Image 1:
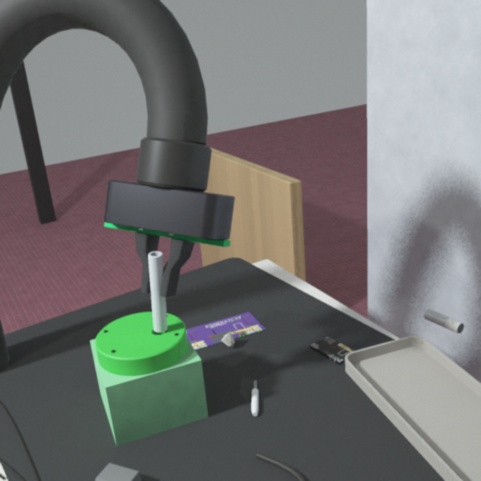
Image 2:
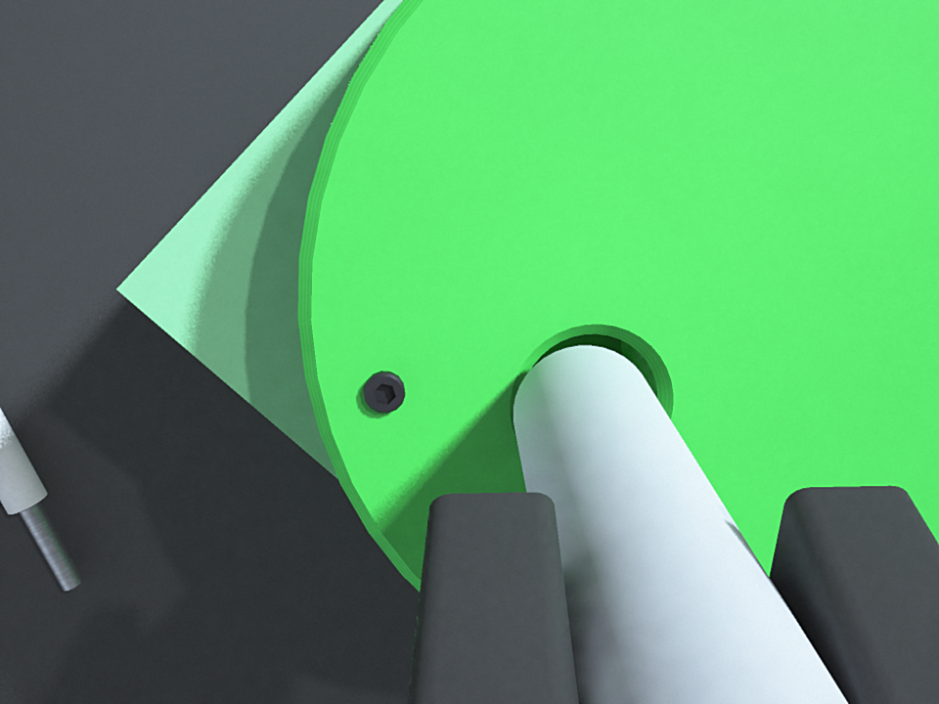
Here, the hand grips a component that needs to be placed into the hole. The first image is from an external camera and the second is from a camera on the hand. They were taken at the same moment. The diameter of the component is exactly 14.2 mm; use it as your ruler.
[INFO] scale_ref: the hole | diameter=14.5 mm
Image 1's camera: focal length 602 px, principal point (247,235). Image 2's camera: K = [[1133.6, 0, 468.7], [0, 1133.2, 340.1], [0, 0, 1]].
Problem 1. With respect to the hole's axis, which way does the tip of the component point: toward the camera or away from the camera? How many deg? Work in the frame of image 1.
Away, 2 degrees

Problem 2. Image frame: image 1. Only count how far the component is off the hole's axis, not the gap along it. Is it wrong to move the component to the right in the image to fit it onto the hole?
Yes

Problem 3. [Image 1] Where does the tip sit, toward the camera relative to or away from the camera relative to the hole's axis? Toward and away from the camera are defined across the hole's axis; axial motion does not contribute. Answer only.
Toward

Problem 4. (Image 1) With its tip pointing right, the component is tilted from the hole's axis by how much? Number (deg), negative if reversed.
-4

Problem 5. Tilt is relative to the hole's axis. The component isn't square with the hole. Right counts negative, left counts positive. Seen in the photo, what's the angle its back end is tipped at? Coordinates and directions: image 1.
-4°

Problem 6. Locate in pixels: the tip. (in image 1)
(160,328)

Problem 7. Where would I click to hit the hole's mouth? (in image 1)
(159,330)

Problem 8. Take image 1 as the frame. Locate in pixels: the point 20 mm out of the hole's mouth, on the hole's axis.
(157,313)

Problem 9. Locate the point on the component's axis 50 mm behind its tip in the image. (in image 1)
(157,285)

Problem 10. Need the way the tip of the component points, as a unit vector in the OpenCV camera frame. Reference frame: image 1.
[0.00, 0.92, 0.39]

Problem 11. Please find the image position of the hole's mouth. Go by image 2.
(592,405)

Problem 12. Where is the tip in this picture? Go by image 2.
(583,413)

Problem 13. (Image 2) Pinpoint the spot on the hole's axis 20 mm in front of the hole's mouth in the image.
(639,471)

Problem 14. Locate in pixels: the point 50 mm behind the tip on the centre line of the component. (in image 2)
(684,673)

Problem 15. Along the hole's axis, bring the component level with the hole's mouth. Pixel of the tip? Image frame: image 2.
(578,405)

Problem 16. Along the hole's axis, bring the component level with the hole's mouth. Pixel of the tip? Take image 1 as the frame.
(160,331)

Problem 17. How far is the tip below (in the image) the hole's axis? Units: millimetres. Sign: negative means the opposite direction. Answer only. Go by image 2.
0.0
